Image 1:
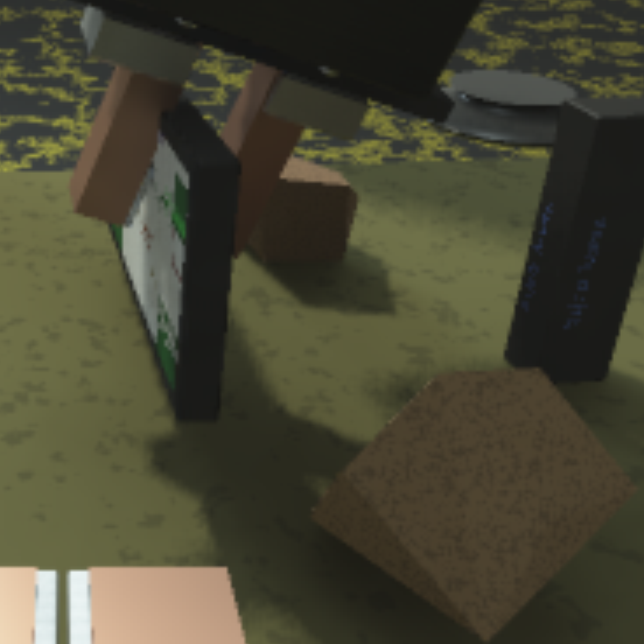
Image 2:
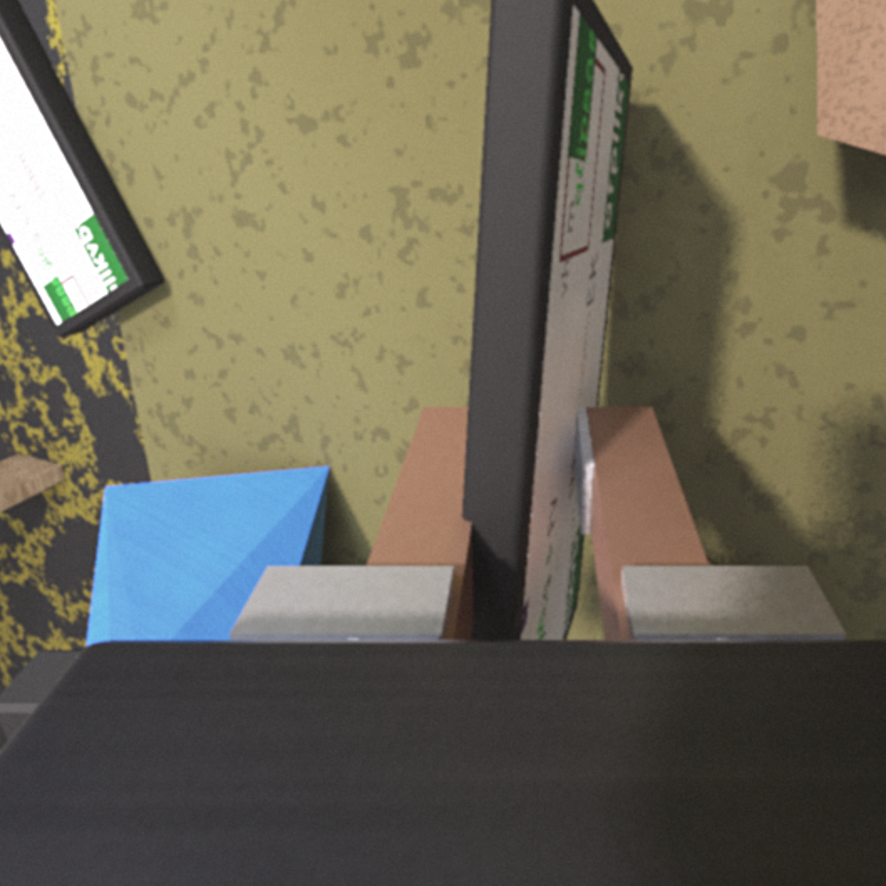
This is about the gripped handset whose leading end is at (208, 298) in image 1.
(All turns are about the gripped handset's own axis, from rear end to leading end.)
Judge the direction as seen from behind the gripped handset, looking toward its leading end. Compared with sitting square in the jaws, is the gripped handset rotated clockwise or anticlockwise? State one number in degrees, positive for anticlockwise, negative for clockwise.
-18
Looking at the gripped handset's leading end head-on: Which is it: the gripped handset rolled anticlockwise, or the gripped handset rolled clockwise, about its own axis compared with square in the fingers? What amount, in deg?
anticlockwise, 18°
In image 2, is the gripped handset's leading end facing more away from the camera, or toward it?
away
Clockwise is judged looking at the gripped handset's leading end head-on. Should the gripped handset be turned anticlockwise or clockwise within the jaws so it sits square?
clockwise
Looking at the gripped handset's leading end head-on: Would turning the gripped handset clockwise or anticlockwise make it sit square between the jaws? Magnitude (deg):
clockwise, 18°
